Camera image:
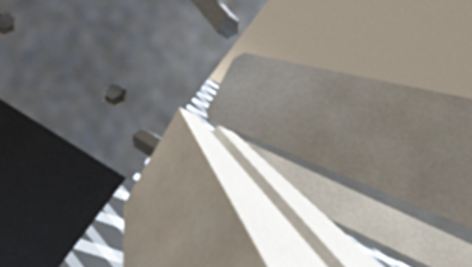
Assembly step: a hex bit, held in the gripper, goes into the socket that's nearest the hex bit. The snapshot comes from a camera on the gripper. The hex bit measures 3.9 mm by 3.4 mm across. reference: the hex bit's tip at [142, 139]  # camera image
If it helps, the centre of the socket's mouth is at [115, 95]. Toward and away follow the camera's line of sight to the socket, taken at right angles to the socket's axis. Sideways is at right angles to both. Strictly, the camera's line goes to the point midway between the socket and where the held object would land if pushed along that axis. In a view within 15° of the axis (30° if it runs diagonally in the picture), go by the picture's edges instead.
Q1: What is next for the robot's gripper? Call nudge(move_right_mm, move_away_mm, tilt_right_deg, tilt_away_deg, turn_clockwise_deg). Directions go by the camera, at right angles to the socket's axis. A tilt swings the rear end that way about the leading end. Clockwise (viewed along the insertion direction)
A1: nudge(-1.8, 1.7, -10, 8, 7)

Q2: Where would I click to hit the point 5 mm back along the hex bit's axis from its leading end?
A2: [149, 143]

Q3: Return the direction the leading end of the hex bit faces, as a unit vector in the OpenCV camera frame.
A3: [-0.10, -0.19, 0.98]

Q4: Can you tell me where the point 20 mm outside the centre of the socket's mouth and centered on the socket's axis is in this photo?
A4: [127, 128]

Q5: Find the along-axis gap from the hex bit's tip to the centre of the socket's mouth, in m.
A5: 0.0323

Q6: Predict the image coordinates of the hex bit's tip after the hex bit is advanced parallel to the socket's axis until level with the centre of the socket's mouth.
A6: [121, 84]
